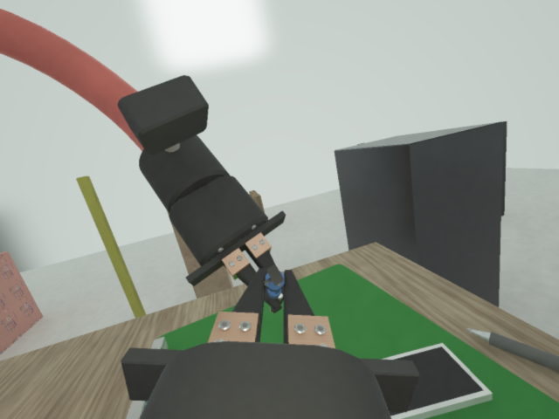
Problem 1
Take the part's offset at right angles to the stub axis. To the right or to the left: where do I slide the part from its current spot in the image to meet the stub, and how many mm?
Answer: To the right, 6 mm
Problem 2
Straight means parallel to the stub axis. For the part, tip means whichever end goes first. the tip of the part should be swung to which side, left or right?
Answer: left
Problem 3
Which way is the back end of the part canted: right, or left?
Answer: It's canted left.
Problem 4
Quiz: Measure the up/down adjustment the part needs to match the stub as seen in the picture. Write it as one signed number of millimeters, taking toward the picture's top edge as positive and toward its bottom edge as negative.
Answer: +2 mm
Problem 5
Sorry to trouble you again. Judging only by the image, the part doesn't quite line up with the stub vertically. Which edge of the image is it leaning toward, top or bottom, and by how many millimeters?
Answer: Bottom, 2 mm
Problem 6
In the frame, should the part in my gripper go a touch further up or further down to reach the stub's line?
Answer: up
